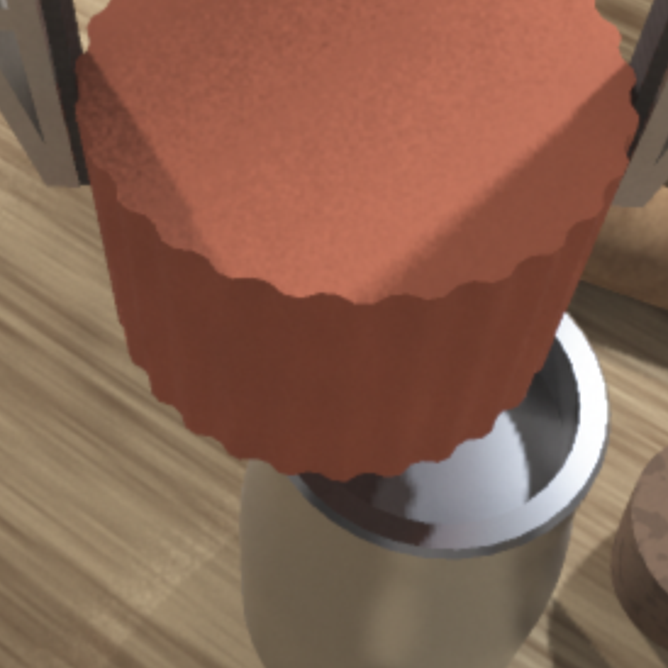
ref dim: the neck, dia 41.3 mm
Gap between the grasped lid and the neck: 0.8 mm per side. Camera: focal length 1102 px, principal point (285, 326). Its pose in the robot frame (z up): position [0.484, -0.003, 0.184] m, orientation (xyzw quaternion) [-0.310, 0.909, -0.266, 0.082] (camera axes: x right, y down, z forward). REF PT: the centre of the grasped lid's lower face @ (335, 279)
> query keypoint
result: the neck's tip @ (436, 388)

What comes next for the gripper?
Move the grasped lid 13 mm right and 3 mm closer to the camera. Then guide it straight on.
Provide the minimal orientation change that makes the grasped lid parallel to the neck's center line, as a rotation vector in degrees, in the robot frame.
[0, 0, 0]
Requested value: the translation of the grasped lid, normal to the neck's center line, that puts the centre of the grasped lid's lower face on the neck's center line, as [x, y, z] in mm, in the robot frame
[-13.3, -3.1, 0.0]
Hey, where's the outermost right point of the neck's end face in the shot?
(605, 419)
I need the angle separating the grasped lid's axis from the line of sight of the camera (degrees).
35
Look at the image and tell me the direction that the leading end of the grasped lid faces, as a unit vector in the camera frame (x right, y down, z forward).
[-0.02, 0.54, 0.84]
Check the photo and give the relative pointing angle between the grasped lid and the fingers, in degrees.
0
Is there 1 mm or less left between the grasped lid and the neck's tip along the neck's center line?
No
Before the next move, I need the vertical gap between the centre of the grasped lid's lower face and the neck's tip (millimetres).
14
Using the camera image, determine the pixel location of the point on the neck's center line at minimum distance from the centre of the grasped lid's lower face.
(453, 324)
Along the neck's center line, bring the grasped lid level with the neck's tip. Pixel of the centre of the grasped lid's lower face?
(329, 346)
